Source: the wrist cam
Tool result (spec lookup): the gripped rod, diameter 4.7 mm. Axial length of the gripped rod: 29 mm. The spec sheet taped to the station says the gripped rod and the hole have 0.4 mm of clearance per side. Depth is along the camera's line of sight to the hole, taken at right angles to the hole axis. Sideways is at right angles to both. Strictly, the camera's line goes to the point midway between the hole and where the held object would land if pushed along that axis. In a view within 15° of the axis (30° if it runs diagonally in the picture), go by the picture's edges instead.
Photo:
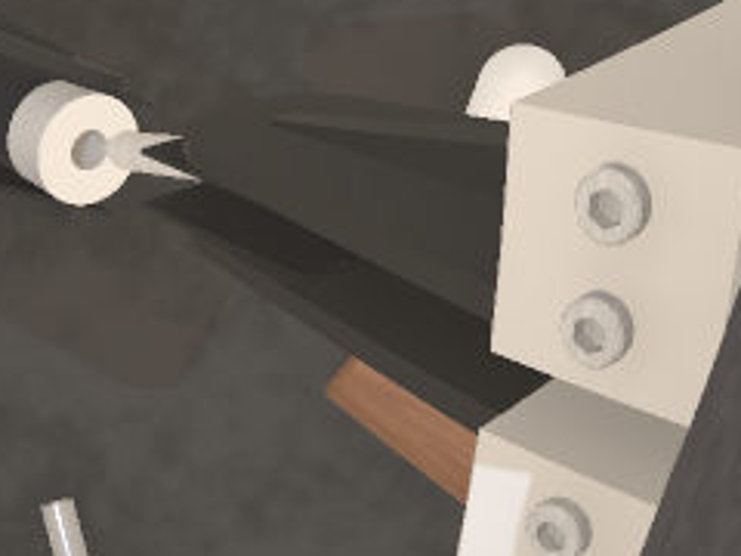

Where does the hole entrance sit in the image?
(89, 150)

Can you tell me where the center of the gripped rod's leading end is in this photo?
(114, 149)

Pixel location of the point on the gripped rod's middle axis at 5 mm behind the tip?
(134, 151)

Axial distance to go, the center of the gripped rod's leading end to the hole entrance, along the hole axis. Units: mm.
5.7 mm

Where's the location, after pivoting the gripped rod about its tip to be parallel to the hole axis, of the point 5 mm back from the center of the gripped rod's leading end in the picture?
(135, 159)

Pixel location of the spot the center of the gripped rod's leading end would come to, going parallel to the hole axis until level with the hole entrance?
(91, 137)

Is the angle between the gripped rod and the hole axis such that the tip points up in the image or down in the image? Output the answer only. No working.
down

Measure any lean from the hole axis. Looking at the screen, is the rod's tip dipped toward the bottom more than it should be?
Yes

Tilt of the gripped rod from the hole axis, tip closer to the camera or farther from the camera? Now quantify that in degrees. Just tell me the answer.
farther, 7°
